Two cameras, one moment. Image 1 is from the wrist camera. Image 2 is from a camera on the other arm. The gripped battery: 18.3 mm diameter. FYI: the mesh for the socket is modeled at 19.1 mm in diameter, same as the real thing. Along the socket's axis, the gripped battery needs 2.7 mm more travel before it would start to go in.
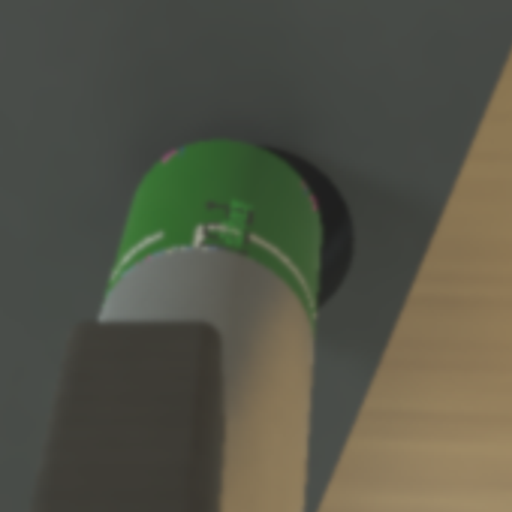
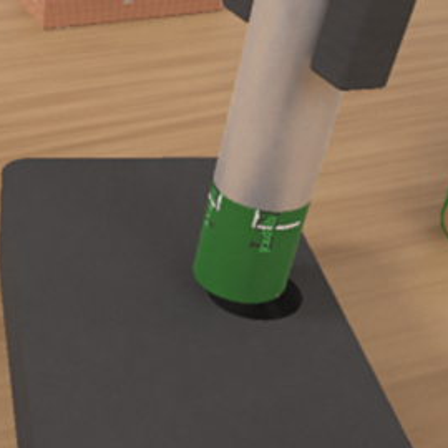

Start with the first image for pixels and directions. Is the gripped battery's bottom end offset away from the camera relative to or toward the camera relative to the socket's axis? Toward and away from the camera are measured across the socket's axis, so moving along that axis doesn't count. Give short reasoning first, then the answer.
The first image: tip at (225, 230), socket at (257, 240)
The second image: tip at (238, 277), socket at (254, 291)
Let g be the gap along the axis, d the offset away from the first image's camera, and s the offset to the right in the first image
s ≈ -3.2 mm
In the first image it looks -0.2 mm out along the axis: 0.46 g + 0.89 d + 0.02 s = -0.2
In the second image it looks 2.2 mm out along the axis: 0.83 g - 0.5 d + 0.24 s = 2.2
Solving: g = 2.7 mm, d = -1.5 mm
Answer: toward
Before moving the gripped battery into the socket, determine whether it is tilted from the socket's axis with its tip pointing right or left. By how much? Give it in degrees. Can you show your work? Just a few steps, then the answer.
Tip at (225, 230)
10 mm back along its center line: (216, 283)
If it were straight, that would be at (213, 281)
The difference has a component of 3.6 px right
At about 11.1 px/mm, that's 3.6 / 11.1 = 0.3 mm
Its tail end leans asin(0.3 / 10) = 2° that way, so its tip points left
Answer: left, 2 degrees
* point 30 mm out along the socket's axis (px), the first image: (222, 410)
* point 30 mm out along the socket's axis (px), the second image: (286, 156)
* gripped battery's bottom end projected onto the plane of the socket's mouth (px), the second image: (236, 288)
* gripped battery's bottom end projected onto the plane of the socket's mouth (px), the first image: (228, 218)
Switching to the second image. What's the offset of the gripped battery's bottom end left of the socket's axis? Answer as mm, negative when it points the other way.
3.5
